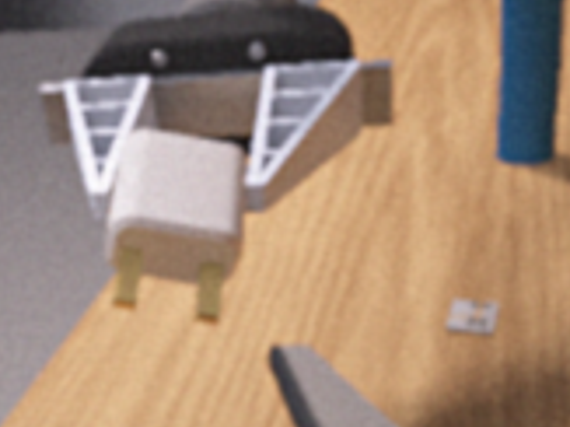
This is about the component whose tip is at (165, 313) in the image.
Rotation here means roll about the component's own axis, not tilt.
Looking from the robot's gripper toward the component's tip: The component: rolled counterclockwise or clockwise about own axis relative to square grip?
counterclockwise
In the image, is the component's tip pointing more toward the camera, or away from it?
toward
